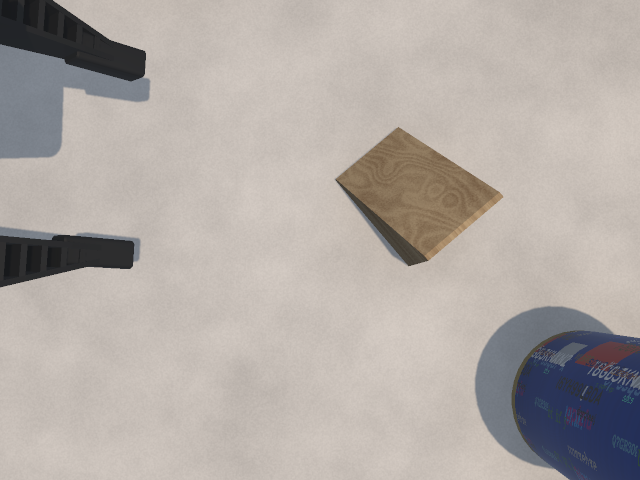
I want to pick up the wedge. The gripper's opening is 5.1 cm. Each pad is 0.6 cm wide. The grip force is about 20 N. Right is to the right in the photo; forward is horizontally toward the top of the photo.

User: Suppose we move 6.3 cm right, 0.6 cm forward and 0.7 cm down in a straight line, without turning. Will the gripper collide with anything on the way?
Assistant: No.
